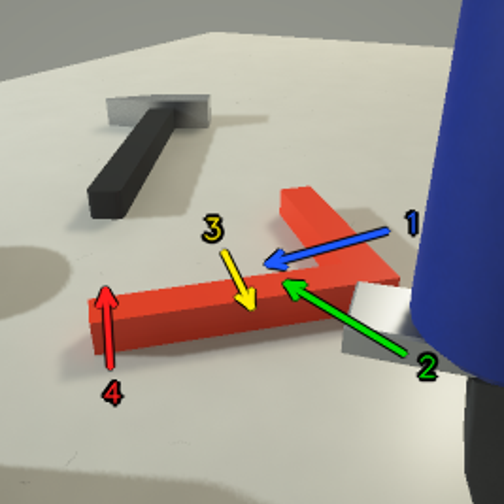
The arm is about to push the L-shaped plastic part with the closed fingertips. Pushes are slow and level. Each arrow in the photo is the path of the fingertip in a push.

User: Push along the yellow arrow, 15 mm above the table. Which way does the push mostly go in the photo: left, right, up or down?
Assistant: down

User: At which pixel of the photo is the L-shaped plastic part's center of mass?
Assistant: [281, 271]

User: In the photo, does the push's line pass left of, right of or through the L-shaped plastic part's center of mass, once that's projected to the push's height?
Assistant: Left of it

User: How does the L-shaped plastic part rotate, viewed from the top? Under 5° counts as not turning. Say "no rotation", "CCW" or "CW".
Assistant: CCW
